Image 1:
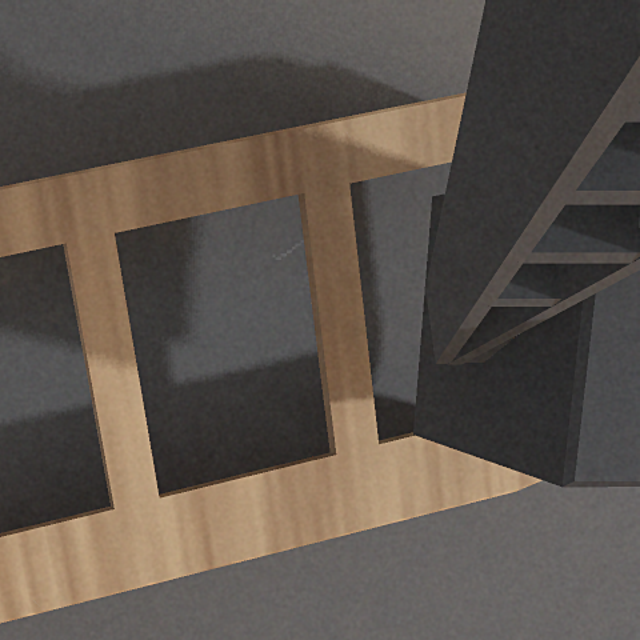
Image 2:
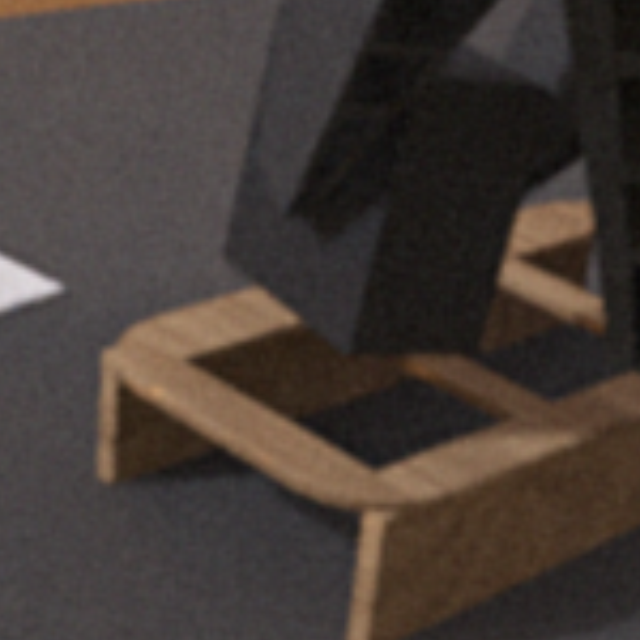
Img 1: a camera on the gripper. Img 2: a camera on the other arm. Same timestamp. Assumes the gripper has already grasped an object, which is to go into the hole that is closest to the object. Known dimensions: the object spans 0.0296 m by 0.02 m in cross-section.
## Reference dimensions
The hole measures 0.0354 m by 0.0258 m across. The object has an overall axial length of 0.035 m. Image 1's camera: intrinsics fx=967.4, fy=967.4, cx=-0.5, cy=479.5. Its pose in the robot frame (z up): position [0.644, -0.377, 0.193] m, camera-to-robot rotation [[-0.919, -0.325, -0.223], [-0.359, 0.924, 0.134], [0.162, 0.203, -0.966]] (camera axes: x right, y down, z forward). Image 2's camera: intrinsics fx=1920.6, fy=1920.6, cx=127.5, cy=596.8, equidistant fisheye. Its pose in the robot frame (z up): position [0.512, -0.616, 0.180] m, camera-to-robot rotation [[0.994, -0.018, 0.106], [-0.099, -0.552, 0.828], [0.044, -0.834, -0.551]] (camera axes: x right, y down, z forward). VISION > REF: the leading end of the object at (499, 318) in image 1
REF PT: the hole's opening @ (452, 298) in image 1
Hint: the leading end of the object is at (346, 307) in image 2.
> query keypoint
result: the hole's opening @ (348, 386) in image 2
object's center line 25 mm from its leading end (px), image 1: (624, 325)
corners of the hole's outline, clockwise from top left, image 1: (349, 183), (528, 145), (546, 403), (378, 444)
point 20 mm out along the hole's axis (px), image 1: (558, 301)
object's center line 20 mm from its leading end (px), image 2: (384, 158)
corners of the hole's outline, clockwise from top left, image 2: (180, 359), (324, 313), (519, 416), (375, 473)
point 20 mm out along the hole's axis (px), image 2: (364, 241)
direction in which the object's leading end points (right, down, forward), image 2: [-0.19, 0.85, 0.49]
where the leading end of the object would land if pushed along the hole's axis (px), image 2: (338, 379)
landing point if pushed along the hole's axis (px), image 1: (450, 315)
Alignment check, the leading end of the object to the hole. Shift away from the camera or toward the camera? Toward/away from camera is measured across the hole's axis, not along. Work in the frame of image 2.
toward
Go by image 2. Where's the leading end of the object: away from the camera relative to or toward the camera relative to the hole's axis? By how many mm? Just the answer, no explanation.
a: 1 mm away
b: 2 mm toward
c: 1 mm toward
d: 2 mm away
d
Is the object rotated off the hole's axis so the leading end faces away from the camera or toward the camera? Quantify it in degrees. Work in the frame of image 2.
toward, 4.8°
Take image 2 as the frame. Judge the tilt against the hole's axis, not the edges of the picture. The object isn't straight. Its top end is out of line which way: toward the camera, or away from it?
away
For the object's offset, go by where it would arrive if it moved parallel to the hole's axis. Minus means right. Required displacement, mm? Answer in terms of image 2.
-1 mm
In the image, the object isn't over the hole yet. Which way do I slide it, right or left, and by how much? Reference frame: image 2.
Right, 1 mm
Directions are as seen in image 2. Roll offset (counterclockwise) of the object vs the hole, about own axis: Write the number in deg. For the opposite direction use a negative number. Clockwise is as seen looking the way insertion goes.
-11.5
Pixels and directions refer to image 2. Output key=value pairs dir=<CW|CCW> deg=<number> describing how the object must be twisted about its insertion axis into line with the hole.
dir=CCW deg=11.5
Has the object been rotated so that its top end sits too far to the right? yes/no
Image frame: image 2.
yes
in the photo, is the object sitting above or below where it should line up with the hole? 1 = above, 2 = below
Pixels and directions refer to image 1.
2
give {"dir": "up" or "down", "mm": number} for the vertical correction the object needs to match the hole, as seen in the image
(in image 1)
{"dir": "up", "mm": 2}
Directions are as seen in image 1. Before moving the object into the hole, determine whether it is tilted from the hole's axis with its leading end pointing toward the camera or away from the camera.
away
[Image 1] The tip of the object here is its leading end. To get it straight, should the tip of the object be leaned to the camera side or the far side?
Lean it 9.3° to the camera side.
